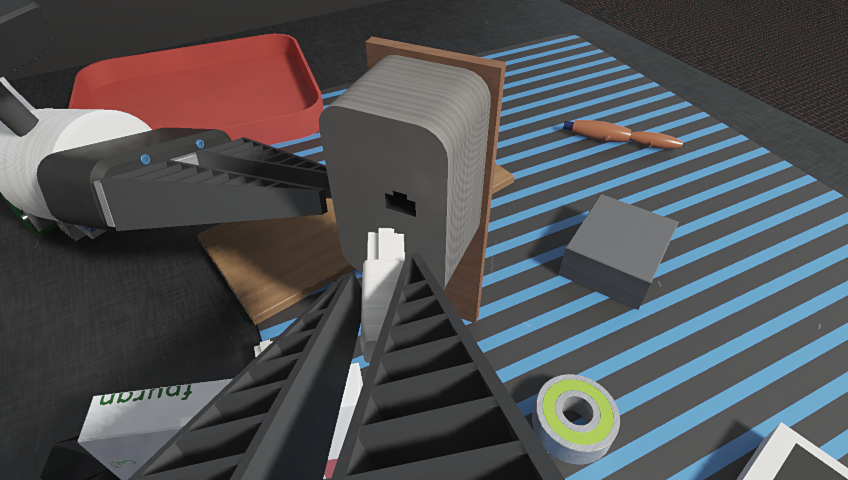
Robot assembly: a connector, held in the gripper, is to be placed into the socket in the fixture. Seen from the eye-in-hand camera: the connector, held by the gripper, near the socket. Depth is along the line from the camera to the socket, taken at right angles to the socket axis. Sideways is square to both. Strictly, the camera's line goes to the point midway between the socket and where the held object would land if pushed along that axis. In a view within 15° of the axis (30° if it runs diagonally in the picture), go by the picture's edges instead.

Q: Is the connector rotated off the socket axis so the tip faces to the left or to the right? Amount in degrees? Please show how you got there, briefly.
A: Tip at (385, 239)
20 mm back along its center line: (385, 285)
If it were straight, that would be at (355, 281)
The difference has a component of 27.4 px to the right
At about 3.22 px/mm, that's 27.4 / 3.22 = 8.5 mm
Its rear end leans asin(8.5 / 20) = 25° that way, so its tip points to the left
=> Left, 25°
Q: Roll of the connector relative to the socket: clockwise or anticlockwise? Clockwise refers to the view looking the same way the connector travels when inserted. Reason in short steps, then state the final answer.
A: Across its tip, its midline runs from (367, 238) to (402, 240)
Matched to the socket, that would run from (367, 240) to (402, 238)
So it's rolled about 8° clockwise
=> Clockwise
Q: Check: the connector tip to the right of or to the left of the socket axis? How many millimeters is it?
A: Right, 2.9 mm
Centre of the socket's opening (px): (400, 205)
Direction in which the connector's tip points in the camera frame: [-0.06, -0.72, 0.69]
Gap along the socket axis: 16.6 mm
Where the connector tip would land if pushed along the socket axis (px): (406, 209)
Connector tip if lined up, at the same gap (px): (378, 234)
